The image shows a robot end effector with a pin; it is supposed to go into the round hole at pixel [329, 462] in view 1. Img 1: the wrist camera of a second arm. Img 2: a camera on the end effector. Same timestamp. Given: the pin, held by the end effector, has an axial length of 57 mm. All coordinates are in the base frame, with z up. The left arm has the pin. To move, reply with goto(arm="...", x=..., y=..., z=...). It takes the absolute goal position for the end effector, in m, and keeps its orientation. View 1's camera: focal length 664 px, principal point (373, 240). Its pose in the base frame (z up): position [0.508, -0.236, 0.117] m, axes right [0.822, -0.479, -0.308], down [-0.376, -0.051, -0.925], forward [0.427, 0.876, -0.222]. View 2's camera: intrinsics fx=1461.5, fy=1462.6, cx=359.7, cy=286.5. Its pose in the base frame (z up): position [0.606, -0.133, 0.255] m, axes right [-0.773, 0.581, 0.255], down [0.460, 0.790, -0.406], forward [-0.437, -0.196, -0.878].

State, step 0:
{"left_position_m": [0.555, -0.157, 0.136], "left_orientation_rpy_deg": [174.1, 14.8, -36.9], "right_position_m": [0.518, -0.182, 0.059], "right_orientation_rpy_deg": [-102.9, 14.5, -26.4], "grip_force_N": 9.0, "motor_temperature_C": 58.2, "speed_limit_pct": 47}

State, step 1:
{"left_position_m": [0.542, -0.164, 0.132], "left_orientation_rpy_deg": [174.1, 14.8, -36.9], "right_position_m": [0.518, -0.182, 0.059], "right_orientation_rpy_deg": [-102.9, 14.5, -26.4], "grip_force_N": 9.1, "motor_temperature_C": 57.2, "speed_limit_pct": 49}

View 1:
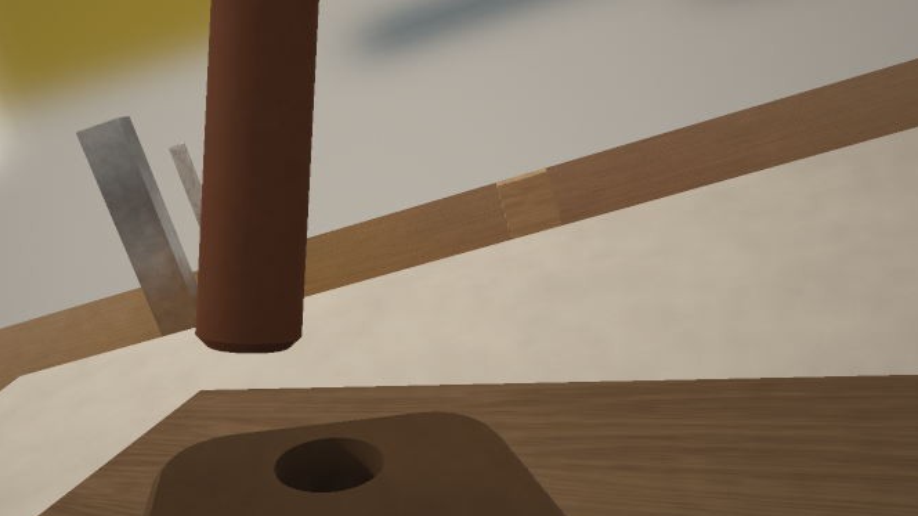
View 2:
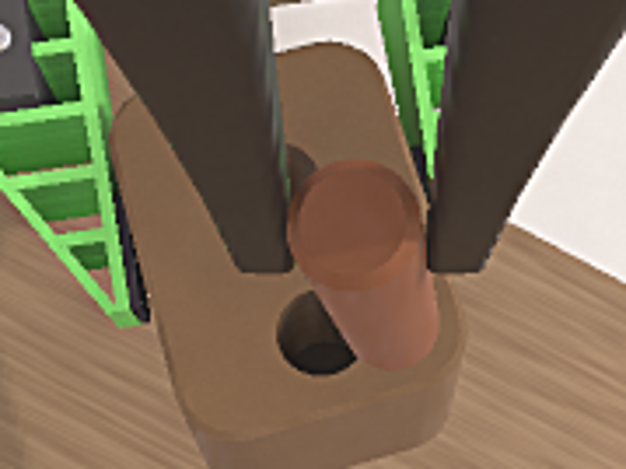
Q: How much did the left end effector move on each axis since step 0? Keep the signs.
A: [-0.013, -0.007, -0.004]
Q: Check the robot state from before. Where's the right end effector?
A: [0.518, -0.182, 0.059]
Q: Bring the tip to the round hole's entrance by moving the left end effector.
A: goto(arm="left", x=0.544, y=-0.171, z=0.118)
